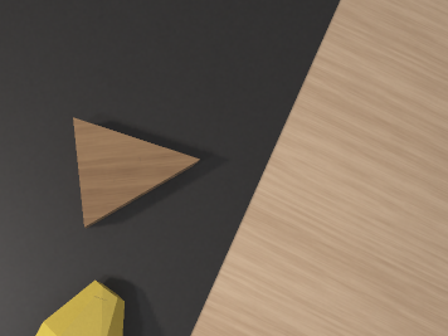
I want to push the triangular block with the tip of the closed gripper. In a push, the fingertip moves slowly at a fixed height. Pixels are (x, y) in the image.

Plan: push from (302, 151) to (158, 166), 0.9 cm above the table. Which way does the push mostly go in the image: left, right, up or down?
left

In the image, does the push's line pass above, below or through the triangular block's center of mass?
Through it

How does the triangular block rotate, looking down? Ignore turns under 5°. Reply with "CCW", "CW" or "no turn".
no turn
